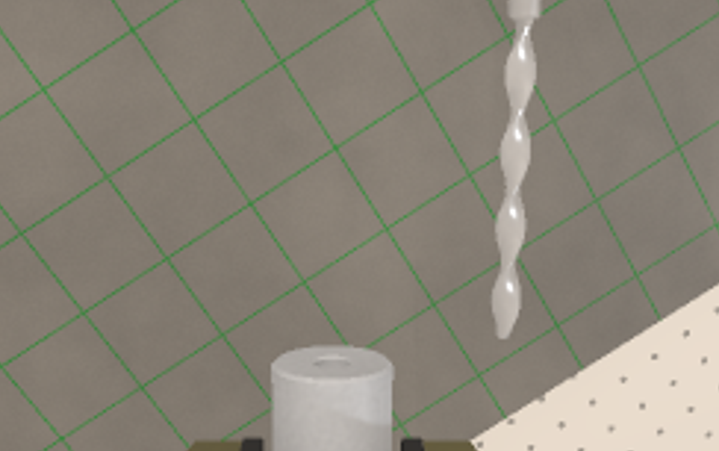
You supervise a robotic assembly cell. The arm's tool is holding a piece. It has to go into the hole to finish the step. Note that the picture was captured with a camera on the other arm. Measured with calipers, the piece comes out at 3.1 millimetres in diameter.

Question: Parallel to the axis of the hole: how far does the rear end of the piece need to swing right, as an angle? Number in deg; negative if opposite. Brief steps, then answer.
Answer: Leading end at [503, 334]
30 mm back along its center line: [522, 40]
If it were straight, that would be at [514, 39]
The difference has a component of 7.5 px right
At about 10.36 px/mm, that's 7.5 / 10.36 = 0.7 mm
Its rear end leans asin(0.7 / 30) = 1° that way, so its leading end points left
Final answer: -1

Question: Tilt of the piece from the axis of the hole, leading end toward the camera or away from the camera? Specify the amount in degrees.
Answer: away, 3°

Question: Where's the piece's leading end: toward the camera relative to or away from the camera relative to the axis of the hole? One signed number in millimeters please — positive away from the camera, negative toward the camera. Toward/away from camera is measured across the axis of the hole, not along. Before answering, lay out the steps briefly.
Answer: Leading end at [503, 334], hole at [332, 361]
Gap along the axis ≈ 1.5 mm
Pushed straight in, it lands at [502, 348]
Its miss has a component of 16.7 px away from the camera
Scale that way ≈ 2.79 px/mm
Offset = 16.7 / 2.79 = 6.0 mm
Final answer: 6.0
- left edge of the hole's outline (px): [314, 361]
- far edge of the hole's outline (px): [333, 356]
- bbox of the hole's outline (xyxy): [314, 356, 350, 367]
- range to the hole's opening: 11.8 cm
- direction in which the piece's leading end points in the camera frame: [-0.02, 0.95, 0.30]
